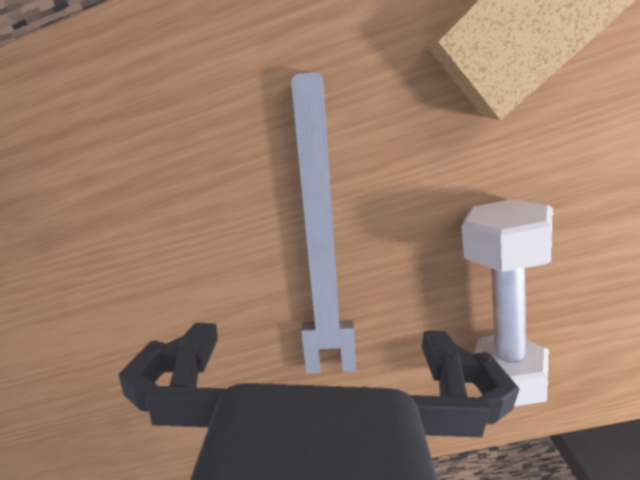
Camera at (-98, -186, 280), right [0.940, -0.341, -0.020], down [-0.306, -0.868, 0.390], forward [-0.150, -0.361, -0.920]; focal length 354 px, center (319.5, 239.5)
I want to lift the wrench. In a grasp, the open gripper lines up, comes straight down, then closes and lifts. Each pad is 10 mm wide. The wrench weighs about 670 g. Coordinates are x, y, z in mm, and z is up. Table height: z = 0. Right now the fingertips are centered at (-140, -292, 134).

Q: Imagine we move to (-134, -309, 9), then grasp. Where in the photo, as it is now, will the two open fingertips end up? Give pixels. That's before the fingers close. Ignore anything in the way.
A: (275, 252) and (397, 256)

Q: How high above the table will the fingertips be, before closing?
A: 9 mm

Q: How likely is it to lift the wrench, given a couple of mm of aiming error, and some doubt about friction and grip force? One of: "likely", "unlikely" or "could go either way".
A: likely

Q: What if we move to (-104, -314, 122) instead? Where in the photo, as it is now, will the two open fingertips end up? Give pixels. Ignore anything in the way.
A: (300, 330) and (492, 337)

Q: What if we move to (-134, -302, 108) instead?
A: (246, 313) and (425, 319)
